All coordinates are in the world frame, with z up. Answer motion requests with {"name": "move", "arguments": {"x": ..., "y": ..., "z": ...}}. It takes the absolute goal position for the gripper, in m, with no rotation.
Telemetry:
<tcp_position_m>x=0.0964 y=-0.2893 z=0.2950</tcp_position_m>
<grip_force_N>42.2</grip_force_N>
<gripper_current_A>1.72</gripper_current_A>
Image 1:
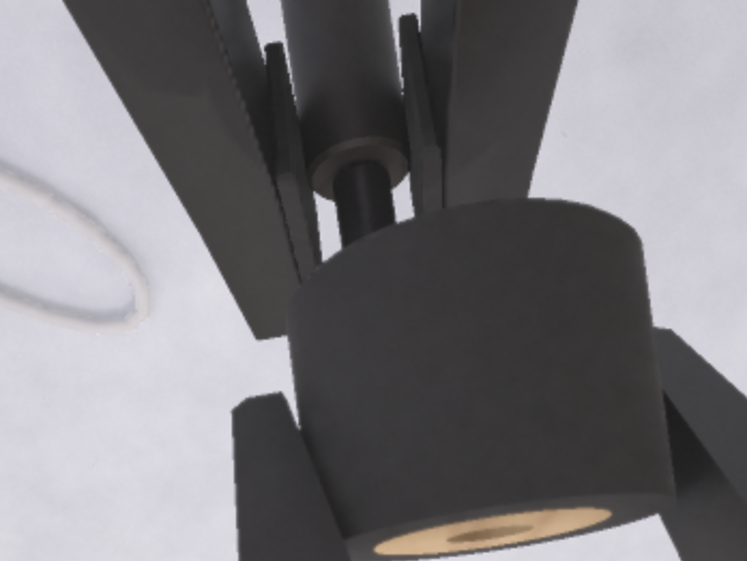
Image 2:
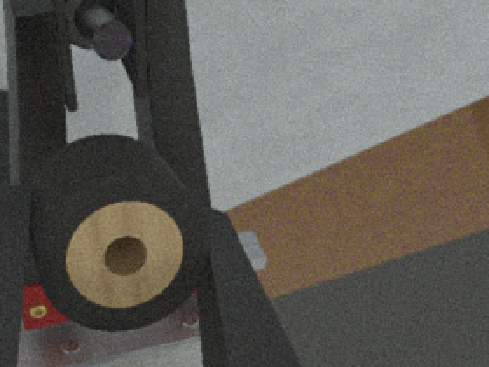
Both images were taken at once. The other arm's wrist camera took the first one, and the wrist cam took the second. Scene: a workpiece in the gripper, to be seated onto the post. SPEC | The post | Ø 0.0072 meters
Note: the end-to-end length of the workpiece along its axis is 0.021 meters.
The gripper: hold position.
{"name": "move", "arguments": {"x": 0.0964, "y": -0.2893, "z": 0.2950}}
